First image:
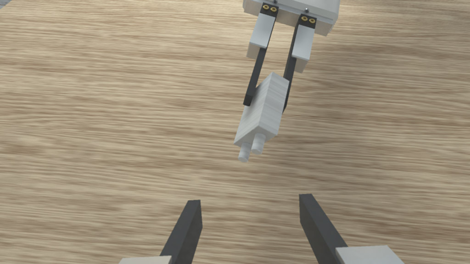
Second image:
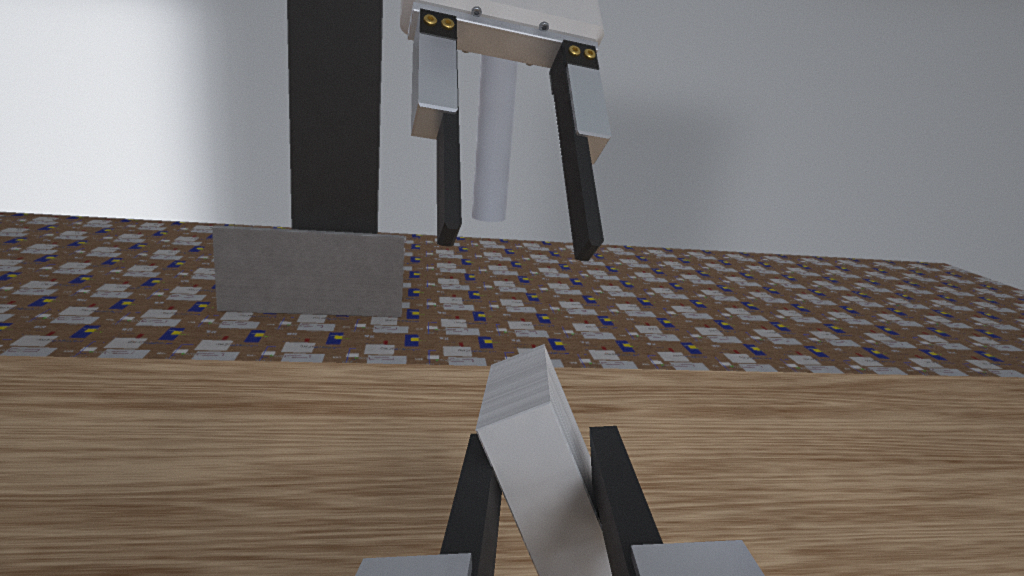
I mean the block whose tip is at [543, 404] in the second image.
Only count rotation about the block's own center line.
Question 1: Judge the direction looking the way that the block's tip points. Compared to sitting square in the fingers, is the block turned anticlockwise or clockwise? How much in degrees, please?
18° anticlockwise
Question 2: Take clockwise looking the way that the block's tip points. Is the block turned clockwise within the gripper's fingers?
no
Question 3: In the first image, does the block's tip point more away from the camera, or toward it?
toward
